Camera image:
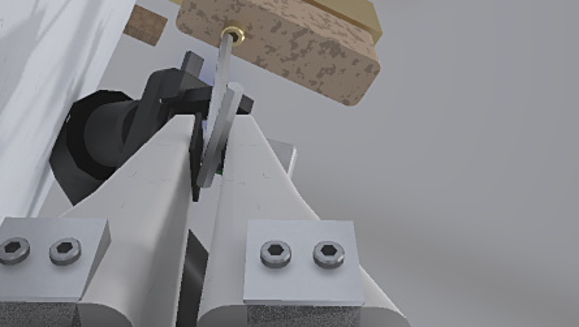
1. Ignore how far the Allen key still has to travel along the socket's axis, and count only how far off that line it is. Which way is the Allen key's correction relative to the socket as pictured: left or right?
Right
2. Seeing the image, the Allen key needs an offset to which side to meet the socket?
The right
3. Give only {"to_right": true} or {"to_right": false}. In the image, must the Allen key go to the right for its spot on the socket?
{"to_right": true}
